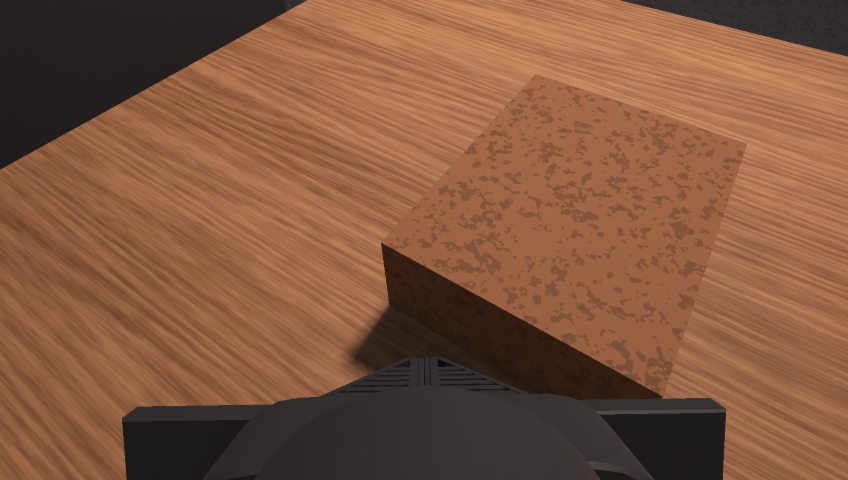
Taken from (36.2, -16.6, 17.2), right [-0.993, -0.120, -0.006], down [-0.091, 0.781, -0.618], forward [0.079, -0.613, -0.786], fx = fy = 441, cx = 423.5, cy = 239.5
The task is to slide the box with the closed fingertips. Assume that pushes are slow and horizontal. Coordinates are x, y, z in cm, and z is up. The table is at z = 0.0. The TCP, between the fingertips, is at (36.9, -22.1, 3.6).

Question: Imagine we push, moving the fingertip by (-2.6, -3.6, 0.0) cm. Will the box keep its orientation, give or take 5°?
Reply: Yes.

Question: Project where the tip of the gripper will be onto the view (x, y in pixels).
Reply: (505, 280)

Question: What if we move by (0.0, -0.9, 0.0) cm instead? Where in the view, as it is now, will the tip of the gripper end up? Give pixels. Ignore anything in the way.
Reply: (427, 341)

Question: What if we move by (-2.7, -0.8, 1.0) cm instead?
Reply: (514, 339)

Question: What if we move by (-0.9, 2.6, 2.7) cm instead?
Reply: (448, 431)

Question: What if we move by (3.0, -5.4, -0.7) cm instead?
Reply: (366, 239)

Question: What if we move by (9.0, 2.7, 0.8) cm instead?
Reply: (97, 409)

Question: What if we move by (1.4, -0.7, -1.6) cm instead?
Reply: (389, 362)
